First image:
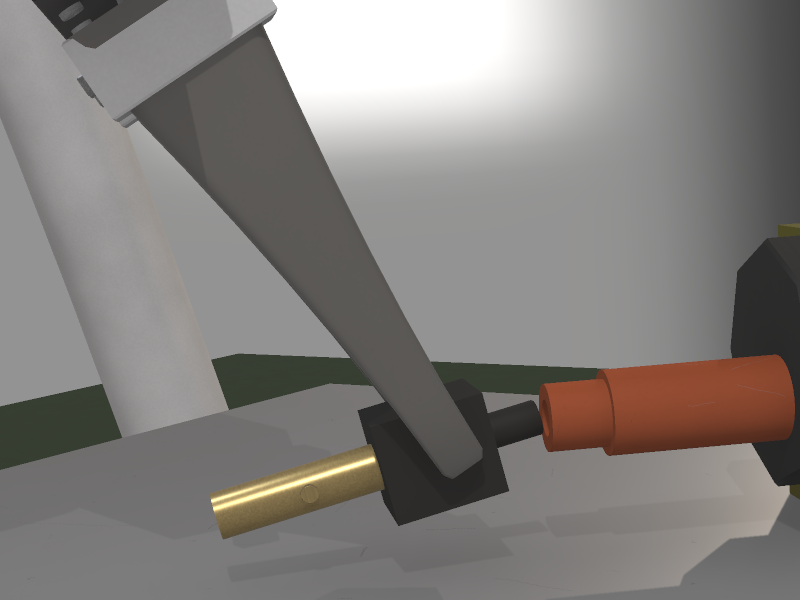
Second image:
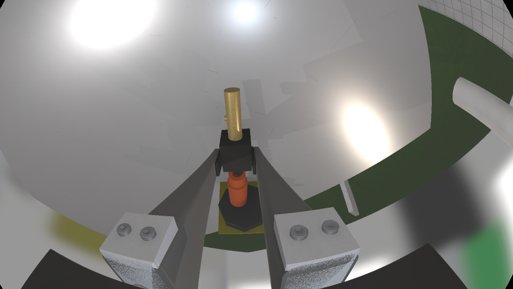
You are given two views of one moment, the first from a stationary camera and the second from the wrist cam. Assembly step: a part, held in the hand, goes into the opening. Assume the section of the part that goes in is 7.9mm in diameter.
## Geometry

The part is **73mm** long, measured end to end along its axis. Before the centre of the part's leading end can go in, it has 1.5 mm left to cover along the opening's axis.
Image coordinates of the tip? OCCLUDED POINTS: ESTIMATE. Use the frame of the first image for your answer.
[537, 416]
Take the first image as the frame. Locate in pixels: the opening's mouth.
[545, 418]
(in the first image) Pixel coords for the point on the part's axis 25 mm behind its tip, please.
[428, 450]
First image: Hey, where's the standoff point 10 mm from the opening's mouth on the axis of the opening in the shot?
[500, 422]
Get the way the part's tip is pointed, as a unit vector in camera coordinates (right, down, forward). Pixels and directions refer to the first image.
[0.95, -0.28, 0.12]
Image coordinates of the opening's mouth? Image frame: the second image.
[237, 173]
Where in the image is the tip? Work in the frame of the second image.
[238, 172]
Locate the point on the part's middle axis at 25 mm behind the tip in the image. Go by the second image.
[236, 149]
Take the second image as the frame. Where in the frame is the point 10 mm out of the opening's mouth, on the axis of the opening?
[236, 166]
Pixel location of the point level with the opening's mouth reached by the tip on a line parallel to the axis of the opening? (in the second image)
[238, 173]
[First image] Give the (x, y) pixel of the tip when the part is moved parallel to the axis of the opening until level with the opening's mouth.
[544, 416]
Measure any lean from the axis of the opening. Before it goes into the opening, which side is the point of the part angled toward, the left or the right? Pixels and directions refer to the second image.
It's angled toward the right.
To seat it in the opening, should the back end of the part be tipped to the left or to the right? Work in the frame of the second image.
right
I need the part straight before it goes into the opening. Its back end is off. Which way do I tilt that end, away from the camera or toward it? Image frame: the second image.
Toward the camera.
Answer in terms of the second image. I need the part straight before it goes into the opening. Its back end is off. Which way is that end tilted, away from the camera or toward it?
Away from the camera.
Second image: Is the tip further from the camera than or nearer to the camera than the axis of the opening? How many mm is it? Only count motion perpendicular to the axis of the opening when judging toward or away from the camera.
0.2 mm nearer
